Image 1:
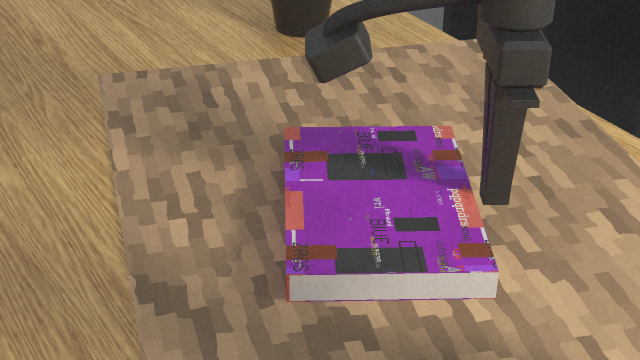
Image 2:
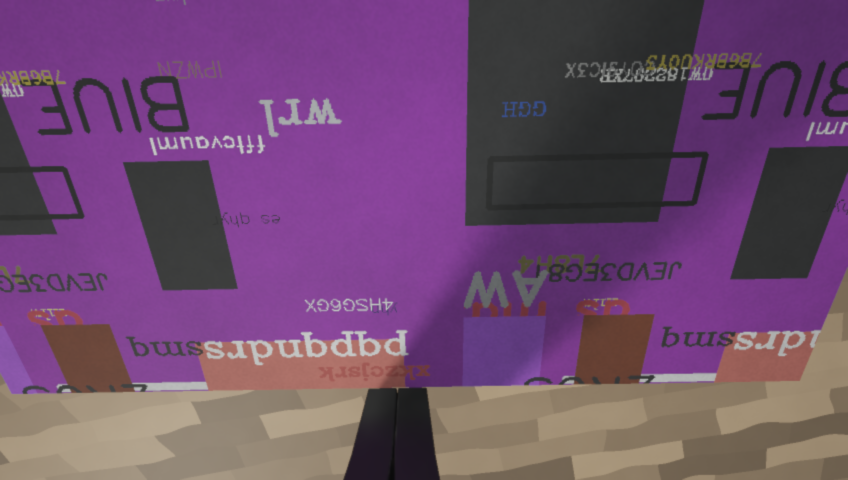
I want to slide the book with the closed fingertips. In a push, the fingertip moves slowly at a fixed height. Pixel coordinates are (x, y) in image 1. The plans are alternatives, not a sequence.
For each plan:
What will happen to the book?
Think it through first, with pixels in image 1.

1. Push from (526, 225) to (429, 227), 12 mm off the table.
Center of mass: (378, 203)
Looking along the push, its line passes 34 mm left of the center of mass.
Pushing on the left turns it clockwise.
Answer: It slides, and turns clockwise by about 10° (seen from above).

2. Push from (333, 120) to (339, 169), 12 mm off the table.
Center of mass: (378, 203)
Looking along the push, its line passes 27 mm right of the center of mass.
Pushing on the right turns it counterclockwise.
Answer: It slides, and turns counterclockwise by about 5° (seen from above).

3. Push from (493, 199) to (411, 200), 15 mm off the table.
Center of mass: (378, 203)
Looking along the push, its line passes 2 mm left of the center of mass.
That leaves almost no lever to turn it.
Answer: It slides along with almost no turn.

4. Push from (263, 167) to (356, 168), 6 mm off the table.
Center of mass: (378, 203)
Looking along the push, its line passes 61 mm left of the center of mass.
Pushing on the left turns it clockwise.
Answer: It slides, and turns clockwise by about 25° (seen from above).

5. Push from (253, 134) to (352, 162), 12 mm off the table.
Center of mass: (378, 203)
Looking along the push, its line passes 45 mm left of the center of mass.
Pushing on the left turns it clockwise.
Answer: It slides, and turns clockwise by about 25° (seen from above).

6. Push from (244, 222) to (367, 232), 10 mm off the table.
Center of mass: (378, 203)
Looking along the push, its line passes 38 mm right of the center of mass.
Pushing on the right turns it counterclockwise.
Answer: It slides, and turns counterclockwise by about 20° (seen from above).

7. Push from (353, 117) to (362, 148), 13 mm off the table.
Center of mass: (378, 203)
The line of the push goes through the center of mass.
That leaves almost no lever to turn it.
Answer: It slides along with almost no turn.

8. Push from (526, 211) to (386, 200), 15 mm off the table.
Center of mass: (378, 203)
The line of the push goes through the center of mass.
That leaves almost no lever to turn it.
Answer: It slides along with almost no turn.
